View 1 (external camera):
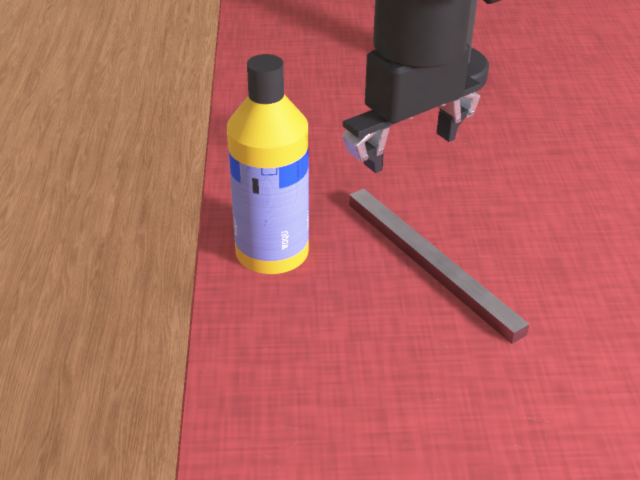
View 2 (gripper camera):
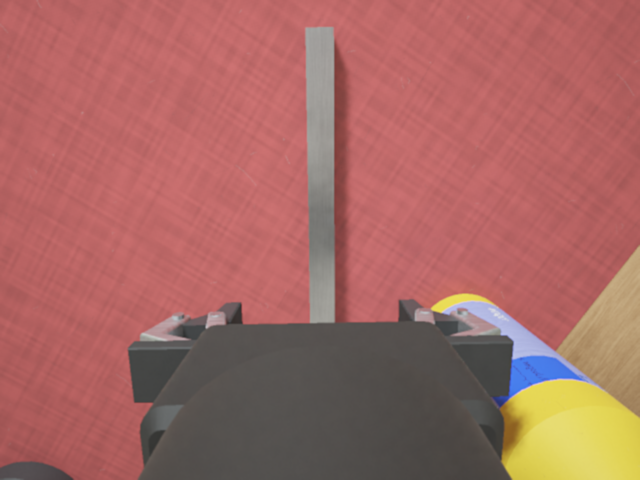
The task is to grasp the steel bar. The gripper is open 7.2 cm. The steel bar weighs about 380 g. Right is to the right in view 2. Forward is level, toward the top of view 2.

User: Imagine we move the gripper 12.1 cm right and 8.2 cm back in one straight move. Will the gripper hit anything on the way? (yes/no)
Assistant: yes

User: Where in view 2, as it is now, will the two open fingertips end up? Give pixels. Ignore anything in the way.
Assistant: (488, 471) and (630, 468)
